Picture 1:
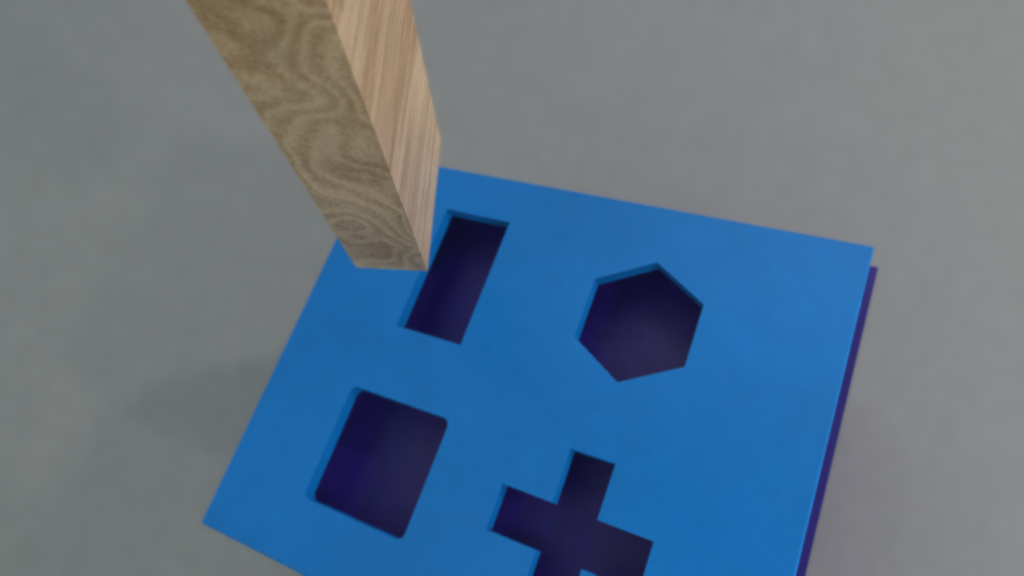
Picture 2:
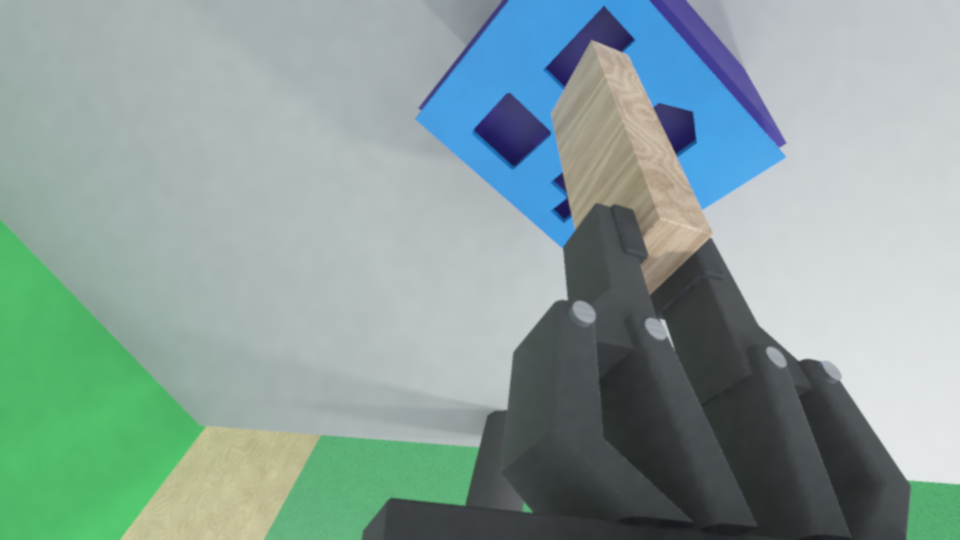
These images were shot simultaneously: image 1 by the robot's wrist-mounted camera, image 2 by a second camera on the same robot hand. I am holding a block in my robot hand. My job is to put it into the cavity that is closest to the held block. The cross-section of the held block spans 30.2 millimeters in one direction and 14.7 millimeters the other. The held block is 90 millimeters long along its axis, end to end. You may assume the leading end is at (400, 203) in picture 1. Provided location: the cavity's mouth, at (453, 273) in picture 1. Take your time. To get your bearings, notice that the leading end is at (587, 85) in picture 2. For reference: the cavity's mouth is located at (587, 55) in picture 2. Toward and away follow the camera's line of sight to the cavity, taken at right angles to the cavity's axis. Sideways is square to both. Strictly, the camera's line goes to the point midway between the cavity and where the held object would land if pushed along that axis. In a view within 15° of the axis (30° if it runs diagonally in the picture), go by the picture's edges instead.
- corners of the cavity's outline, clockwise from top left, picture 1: (446, 208), (509, 222), (460, 344), (396, 325)
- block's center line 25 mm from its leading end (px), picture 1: (376, 141)
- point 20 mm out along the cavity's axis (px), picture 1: (421, 239)
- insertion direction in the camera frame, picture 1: [0.30, 0.38, 0.87]
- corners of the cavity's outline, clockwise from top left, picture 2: (604, 5), (636, 40), (573, 99), (543, 69)
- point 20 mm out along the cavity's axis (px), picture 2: (584, 70)
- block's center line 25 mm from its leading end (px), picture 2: (599, 122)
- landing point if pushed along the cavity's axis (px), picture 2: (593, 56)
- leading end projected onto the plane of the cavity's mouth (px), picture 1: (461, 271)
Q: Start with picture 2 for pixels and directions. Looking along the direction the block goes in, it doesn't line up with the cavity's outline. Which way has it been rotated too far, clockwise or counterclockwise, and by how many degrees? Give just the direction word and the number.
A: counterclockwise 17.5
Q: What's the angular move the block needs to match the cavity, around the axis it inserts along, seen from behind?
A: 17.5 degrees clockwise
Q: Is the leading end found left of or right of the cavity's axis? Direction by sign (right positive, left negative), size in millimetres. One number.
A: 2.3
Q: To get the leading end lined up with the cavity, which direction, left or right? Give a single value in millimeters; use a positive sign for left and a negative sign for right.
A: 2.3
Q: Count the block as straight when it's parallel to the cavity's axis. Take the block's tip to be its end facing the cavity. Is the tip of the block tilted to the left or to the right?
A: The tip is tilted to the left.
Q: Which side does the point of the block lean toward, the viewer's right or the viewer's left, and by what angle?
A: The viewer's left, 14.9°
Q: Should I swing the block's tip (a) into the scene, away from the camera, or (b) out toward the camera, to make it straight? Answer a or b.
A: a
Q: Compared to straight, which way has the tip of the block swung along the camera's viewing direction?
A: Toward the camera
